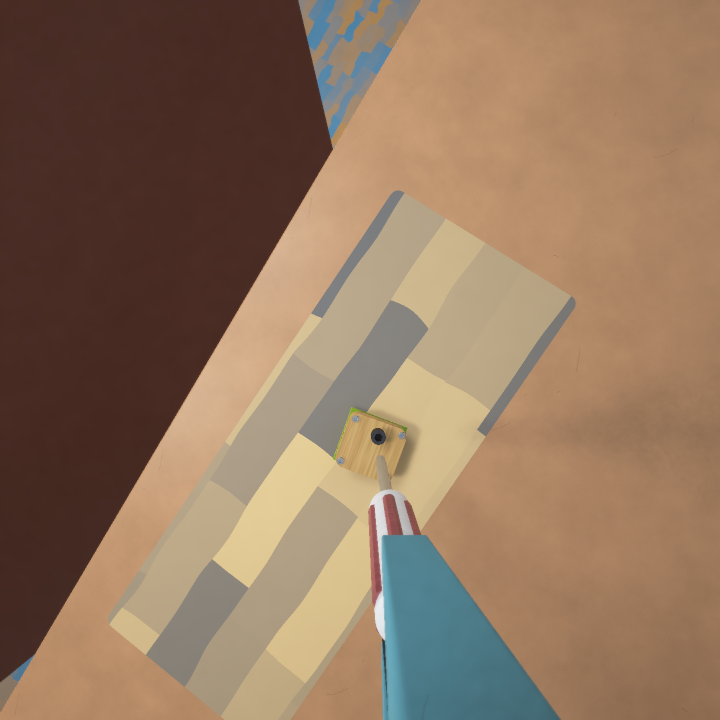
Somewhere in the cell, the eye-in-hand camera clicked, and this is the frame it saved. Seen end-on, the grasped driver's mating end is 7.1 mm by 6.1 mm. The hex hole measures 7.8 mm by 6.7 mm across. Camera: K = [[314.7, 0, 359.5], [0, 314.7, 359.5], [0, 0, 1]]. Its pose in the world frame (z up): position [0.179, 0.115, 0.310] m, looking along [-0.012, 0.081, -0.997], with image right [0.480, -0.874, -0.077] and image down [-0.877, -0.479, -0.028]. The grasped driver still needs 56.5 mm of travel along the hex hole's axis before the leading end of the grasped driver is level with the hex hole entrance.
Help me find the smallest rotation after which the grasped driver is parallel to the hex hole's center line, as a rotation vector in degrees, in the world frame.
[0, 1, 0]
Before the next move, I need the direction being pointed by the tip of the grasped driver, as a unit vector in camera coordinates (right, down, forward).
[0.00, -0.02, 1.00]
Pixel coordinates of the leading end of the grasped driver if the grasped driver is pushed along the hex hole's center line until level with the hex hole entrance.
[375, 439]
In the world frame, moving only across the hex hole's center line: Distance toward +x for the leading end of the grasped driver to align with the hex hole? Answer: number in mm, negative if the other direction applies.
2.4
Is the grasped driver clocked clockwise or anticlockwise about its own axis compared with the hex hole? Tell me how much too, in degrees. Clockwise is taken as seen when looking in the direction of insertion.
Hard to tell from this view: probably between 3 degrees clockwise and 27 degrees anticlockwise. A closer look or another angle would help.
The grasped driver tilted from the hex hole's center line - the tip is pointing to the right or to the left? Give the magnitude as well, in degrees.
1 degree right
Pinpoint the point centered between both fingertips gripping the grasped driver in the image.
[403, 596]
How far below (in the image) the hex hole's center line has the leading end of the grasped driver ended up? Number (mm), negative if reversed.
1.5
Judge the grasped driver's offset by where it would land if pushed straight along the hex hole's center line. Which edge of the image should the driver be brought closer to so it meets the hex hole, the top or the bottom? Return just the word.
top
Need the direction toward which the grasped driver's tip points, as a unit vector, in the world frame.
[0.01, 0.09, -1.00]
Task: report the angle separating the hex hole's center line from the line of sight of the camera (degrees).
14
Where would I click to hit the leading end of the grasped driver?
[380, 459]
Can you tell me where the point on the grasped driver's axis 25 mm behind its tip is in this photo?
[382, 472]
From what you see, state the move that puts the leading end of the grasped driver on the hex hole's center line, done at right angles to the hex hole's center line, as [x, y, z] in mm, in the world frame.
[2.4, -1.4, -0.2]
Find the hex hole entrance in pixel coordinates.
[378, 437]
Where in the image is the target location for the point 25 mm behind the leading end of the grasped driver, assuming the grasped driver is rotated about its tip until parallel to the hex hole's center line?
[383, 471]
